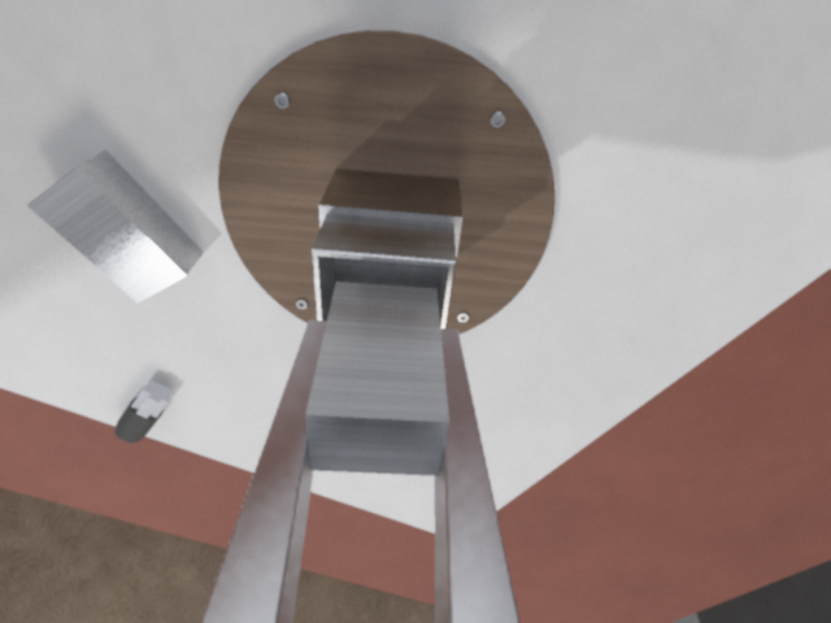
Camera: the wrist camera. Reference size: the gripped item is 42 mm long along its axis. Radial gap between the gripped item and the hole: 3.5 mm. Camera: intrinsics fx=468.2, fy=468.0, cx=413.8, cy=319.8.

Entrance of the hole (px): (382, 299)
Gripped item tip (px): (385, 310)
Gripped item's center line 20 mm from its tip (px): (381, 364)
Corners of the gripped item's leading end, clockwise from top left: (336, 281), (436, 288), (429, 337), (336, 332)
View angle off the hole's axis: 37°
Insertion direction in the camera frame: [0.04, -0.62, 0.78]
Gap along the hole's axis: 1.9 mm
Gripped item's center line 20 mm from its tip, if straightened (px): (377, 366)
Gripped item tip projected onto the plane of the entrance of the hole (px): (385, 306)

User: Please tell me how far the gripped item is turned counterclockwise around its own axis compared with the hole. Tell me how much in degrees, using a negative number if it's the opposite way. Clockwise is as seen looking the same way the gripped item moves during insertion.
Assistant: -1

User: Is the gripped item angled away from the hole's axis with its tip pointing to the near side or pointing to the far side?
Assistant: Far side

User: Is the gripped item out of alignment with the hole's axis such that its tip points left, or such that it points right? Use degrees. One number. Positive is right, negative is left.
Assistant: -3

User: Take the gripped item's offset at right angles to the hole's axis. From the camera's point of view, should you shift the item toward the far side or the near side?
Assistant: The near side

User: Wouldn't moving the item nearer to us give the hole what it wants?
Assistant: Yes
